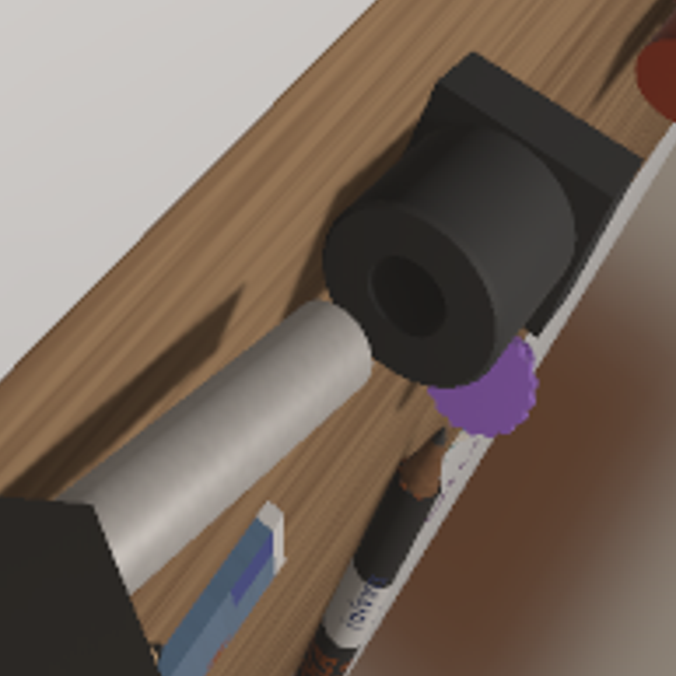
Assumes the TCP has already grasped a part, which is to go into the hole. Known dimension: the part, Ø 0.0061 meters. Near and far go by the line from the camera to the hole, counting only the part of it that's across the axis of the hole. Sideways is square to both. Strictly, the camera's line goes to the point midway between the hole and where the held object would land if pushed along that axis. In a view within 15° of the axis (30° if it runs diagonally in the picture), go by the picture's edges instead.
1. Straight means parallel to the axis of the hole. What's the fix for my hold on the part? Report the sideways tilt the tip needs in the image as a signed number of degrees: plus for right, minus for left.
-4°

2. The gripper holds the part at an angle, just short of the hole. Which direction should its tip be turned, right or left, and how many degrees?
Left, 4 degrees

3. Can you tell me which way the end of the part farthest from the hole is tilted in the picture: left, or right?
Left

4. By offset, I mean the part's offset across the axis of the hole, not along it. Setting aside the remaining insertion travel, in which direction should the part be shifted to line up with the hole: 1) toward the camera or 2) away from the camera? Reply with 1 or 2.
2

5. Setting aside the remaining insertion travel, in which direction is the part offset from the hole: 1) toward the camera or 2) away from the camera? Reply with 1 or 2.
1
